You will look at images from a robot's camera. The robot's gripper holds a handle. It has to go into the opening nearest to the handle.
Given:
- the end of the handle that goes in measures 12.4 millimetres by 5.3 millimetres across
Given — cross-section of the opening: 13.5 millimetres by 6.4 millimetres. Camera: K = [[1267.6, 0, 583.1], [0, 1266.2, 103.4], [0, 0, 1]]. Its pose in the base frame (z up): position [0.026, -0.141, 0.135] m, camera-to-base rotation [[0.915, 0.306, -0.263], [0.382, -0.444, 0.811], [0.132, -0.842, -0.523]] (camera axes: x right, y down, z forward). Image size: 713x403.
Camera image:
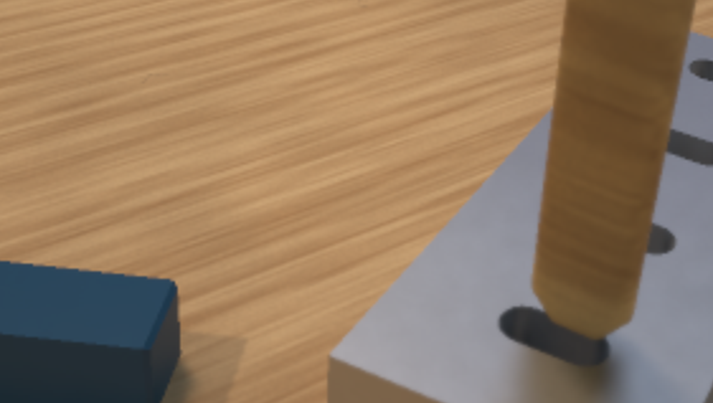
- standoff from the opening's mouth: 0.8 mm
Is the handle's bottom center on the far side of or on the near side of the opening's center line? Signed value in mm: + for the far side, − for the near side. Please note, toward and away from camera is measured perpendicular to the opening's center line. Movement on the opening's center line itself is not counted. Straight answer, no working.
2.2
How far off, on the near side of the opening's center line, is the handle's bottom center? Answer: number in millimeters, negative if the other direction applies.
-2.2
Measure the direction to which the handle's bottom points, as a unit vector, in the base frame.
[-0.02, 0.11, -0.99]
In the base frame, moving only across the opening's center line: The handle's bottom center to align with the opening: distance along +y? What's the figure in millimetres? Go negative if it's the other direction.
-2.8
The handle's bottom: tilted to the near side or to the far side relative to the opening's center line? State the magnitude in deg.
6.2° to the far side
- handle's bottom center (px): [578, 321]
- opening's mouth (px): [554, 335]
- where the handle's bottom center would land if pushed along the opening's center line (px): [577, 326]
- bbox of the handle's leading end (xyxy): [548, 304, 608, 339]
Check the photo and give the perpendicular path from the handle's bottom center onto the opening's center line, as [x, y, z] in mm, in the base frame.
[-1.7, -2.8, 0.0]
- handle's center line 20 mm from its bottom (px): [598, 193]
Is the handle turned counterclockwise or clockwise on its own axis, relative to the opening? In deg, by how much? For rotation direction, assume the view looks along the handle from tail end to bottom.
2.3° clockwise
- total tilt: 6.2°
